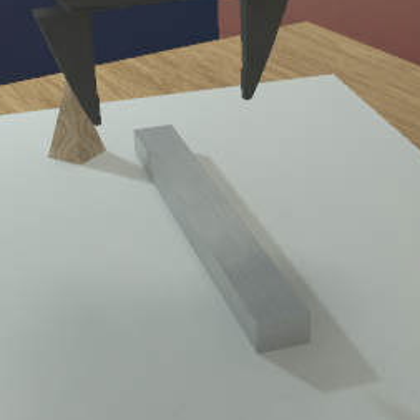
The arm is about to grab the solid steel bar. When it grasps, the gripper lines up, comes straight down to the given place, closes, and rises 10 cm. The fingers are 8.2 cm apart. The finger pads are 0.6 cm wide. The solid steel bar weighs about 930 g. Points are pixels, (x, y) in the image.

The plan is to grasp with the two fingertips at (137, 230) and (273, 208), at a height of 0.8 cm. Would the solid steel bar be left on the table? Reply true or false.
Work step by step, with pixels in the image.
Way in: clear.
The fingers overlap it by 0.9 cm from their tips.
Width at the pads: 2.6 cm
Once gripped, the pads press on it head-on.
Weight: about 930 g
Center of mass: (206, 217), 0.1 cm horizontally from the middle of where it's gripped
The pads can hold that.
Answer: false
